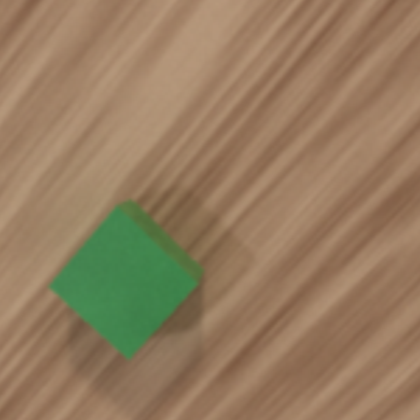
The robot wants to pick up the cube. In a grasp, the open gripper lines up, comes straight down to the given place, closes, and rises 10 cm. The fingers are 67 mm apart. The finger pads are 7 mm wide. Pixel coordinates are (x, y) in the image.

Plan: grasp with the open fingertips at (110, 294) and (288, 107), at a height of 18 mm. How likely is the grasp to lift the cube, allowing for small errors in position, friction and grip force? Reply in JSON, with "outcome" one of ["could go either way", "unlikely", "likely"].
{"outcome": "unlikely"}
